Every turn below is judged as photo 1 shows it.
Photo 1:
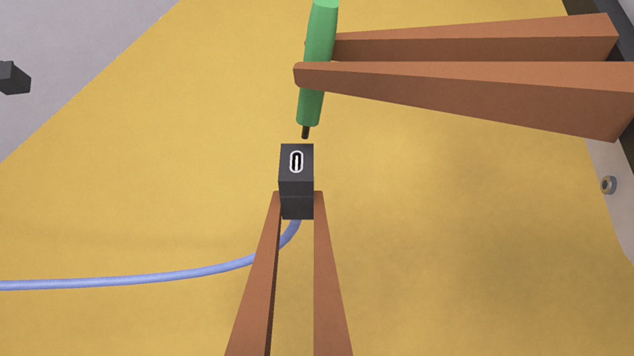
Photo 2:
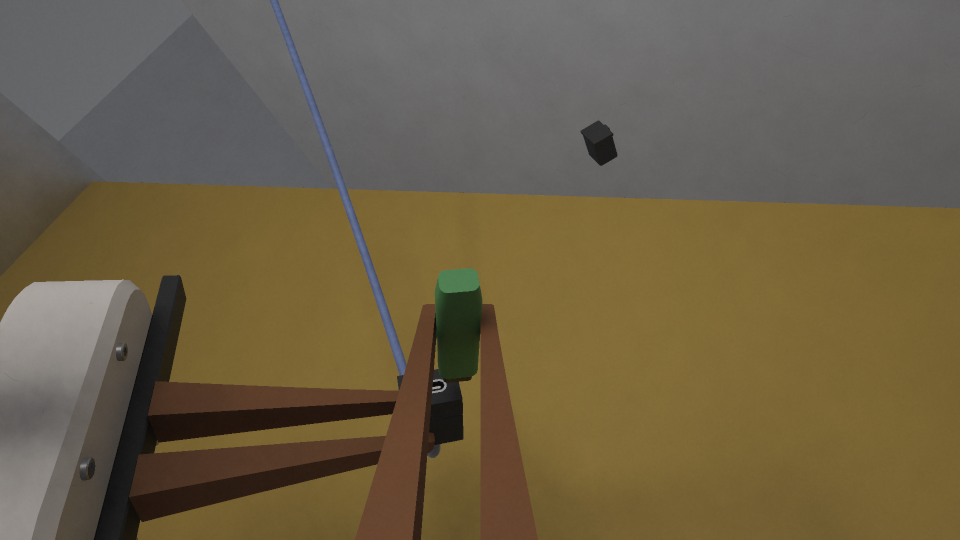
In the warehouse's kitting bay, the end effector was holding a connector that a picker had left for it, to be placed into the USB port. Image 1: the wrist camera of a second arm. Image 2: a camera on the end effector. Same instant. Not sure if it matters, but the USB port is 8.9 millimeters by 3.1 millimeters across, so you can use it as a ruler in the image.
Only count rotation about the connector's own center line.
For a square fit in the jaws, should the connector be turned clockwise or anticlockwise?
Clockwise
